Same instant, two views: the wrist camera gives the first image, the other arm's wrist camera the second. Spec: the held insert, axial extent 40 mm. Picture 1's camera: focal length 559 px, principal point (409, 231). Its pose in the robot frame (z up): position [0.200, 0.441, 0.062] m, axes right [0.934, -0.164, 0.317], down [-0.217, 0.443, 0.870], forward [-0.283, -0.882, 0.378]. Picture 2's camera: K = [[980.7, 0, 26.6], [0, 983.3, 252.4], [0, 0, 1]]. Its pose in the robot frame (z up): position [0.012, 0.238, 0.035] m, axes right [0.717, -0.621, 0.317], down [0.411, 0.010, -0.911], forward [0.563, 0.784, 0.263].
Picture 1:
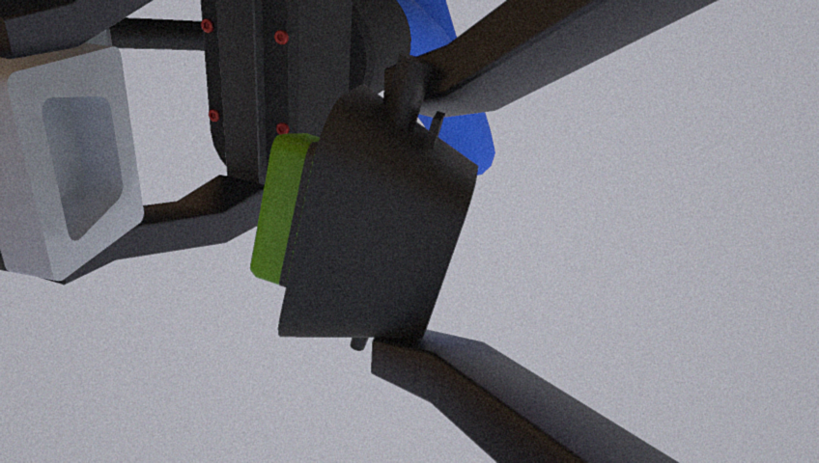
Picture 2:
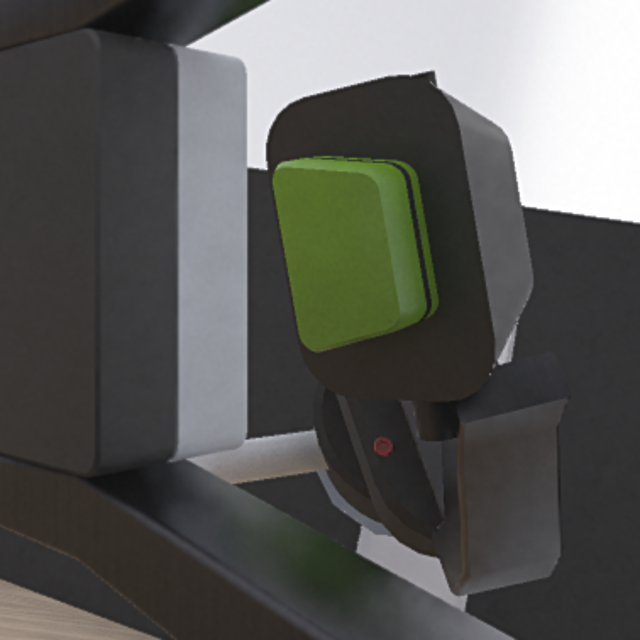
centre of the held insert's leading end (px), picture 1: (277, 195)
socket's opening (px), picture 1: (88, 161)
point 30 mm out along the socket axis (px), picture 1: (209, 180)
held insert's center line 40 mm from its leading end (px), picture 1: (450, 251)
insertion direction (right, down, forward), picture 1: [-0.98, -0.16, 0.10]
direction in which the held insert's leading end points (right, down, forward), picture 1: [-0.95, -0.31, 0.03]
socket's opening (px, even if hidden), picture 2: (142, 252)
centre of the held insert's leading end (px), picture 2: (335, 255)
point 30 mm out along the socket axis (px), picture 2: (282, 252)
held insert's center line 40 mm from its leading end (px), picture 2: (455, 219)
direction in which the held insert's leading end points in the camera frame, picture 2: [-0.77, 0.17, -0.62]
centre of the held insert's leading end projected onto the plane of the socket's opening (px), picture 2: (129, 255)
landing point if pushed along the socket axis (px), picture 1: (81, 163)

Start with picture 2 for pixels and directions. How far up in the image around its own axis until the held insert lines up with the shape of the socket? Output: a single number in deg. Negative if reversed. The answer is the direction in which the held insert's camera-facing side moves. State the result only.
-5

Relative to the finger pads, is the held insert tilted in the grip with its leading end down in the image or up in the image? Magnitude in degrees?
down, 15 degrees

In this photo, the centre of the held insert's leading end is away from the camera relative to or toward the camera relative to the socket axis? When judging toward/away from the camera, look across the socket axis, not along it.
away

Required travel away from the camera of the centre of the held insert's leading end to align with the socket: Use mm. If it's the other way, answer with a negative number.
-2.5

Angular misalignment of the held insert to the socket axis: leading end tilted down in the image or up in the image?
down

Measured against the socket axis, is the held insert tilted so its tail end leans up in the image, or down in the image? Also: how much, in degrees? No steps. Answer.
up, 10 degrees
